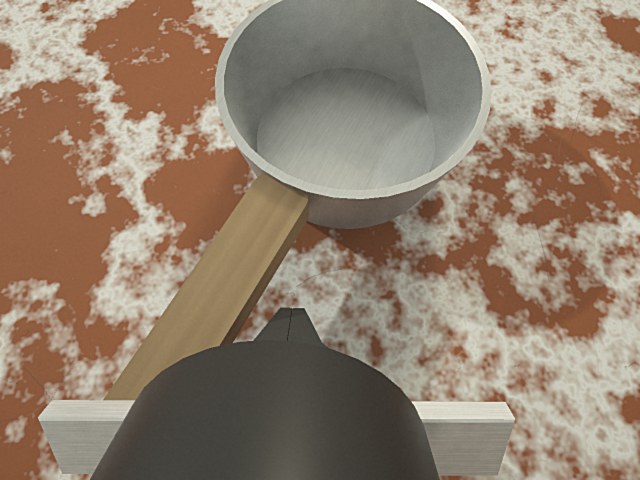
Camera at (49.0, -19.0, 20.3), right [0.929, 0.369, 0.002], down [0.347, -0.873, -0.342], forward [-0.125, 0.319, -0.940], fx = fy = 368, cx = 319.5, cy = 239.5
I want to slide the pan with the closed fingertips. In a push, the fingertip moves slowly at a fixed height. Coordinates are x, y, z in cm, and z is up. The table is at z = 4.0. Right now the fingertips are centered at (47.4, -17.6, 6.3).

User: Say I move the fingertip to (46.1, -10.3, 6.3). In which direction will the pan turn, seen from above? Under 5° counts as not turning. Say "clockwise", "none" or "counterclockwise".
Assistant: none

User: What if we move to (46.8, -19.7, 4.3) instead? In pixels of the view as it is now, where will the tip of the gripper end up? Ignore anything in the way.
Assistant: (262, 371)

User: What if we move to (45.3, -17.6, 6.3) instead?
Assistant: (244, 299)

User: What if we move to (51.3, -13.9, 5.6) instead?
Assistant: (416, 273)

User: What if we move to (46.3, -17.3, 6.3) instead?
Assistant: (269, 302)

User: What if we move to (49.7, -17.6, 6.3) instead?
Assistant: (351, 343)

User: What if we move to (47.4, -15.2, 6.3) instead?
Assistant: (315, 264)
